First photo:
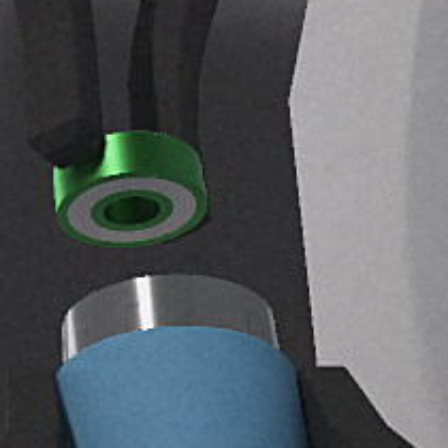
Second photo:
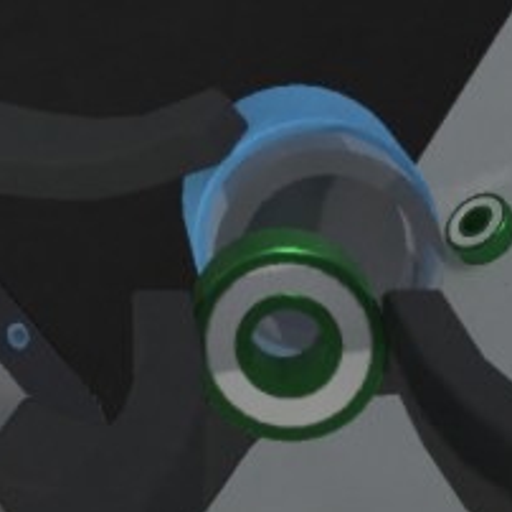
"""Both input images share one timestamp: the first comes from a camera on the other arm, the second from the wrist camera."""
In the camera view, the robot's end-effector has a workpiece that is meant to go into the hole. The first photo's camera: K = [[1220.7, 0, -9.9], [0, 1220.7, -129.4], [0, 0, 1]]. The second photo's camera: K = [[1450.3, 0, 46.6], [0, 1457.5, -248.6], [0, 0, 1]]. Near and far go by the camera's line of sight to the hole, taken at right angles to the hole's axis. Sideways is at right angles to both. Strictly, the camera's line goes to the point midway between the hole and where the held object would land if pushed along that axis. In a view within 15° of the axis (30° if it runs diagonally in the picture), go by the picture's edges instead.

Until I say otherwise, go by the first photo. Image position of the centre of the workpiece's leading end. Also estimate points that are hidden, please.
(131, 211)

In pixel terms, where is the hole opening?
(166, 327)

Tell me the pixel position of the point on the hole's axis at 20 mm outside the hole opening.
(152, 197)

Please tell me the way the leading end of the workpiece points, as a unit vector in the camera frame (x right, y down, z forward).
[0.04, 0.71, -0.70]

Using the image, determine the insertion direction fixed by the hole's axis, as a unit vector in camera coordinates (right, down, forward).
[0.00, 0.68, -0.73]

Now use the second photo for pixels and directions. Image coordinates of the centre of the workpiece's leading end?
(283, 321)

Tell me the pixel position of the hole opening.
(328, 264)

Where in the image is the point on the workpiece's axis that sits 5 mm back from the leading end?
(287, 340)

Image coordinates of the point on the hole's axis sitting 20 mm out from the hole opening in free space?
(363, 336)

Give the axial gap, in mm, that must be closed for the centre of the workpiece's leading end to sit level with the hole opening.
14 mm

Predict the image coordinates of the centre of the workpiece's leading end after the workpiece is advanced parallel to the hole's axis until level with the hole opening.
(265, 273)

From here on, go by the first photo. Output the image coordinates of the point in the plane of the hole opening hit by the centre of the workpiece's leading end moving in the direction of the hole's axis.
(140, 303)

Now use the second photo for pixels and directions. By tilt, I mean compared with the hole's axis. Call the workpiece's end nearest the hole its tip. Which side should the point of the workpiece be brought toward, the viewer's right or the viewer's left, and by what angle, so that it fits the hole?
The viewer's left, 3.3°

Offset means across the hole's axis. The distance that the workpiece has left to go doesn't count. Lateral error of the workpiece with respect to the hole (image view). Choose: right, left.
Left

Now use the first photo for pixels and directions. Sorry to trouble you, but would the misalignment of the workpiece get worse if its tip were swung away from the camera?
Yes

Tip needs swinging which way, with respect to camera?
Toward the camera.
